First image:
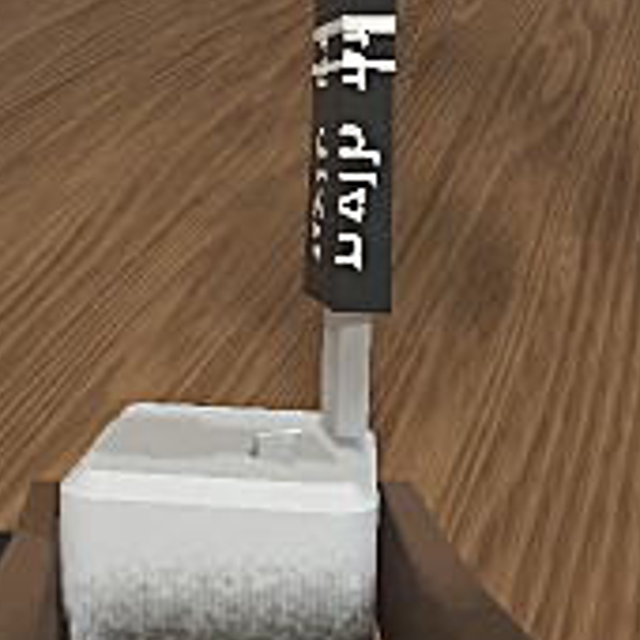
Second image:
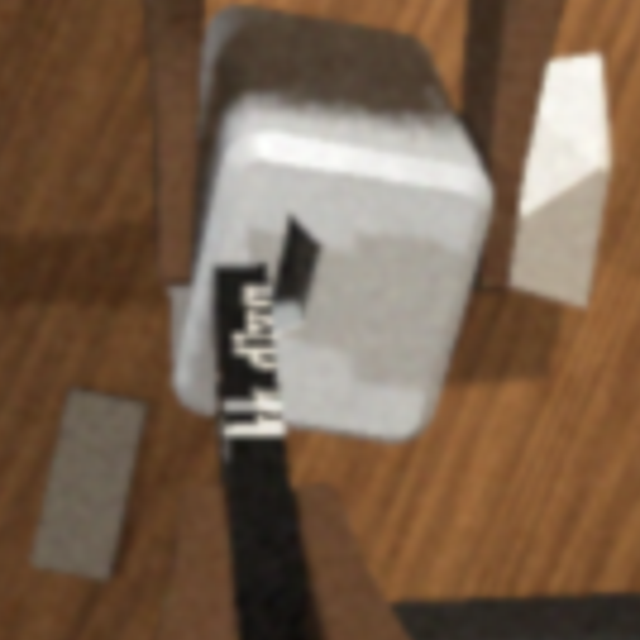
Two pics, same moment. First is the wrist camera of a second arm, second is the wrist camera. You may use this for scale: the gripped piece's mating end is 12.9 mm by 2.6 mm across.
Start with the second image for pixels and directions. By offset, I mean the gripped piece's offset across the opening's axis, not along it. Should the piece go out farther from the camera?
Yes

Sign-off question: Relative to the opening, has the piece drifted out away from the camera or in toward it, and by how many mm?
In toward the camera, 2.4 mm

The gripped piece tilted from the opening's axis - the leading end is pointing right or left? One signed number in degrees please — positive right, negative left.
+1

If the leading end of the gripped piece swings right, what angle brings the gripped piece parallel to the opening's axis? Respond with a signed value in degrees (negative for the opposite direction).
-1

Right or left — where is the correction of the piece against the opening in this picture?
Right

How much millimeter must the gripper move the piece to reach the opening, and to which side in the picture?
6.4 mm to the right

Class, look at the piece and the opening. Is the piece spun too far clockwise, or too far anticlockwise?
anticlockwise

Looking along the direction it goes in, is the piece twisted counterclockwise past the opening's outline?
Yes.

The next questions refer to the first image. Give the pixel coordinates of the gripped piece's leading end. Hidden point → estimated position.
[341, 426]

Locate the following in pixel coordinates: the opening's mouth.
[275, 445]

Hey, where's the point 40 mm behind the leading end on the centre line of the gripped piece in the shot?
[352, 44]

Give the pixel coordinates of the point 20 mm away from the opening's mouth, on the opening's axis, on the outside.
[279, 256]

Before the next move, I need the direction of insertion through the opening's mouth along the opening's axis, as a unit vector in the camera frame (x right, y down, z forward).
[-0.02, 1.00, 0.03]

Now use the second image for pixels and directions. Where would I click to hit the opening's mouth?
[293, 281]

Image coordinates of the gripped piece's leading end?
[235, 280]

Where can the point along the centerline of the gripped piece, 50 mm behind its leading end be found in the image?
[260, 570]

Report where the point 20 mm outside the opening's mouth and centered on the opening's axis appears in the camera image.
[309, 374]

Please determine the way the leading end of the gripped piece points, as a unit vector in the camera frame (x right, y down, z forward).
[-0.01, -0.37, 0.93]

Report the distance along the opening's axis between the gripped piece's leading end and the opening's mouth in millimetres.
2.4 mm

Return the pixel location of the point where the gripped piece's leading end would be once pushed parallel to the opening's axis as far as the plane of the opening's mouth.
[234, 270]

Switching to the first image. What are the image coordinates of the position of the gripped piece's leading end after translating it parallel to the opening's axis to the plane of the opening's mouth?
[340, 449]
